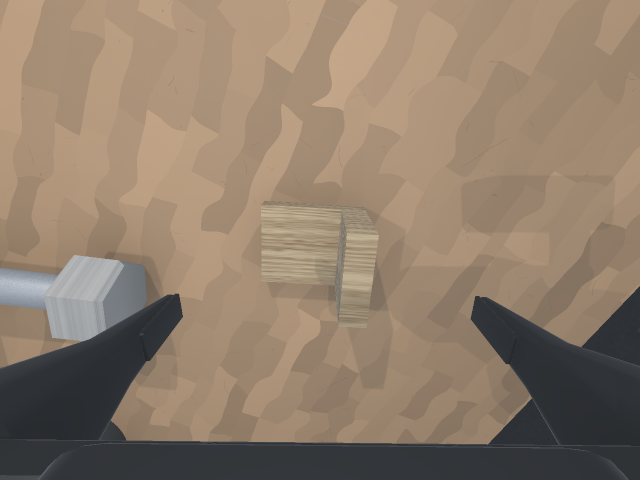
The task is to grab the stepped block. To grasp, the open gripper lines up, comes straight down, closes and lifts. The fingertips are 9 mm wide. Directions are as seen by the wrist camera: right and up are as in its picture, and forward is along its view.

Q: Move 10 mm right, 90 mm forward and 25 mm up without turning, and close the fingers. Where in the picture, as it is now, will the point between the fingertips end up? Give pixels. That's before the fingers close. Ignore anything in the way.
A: [338, 234]

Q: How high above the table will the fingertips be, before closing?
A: 31 mm

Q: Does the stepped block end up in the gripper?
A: Yes.
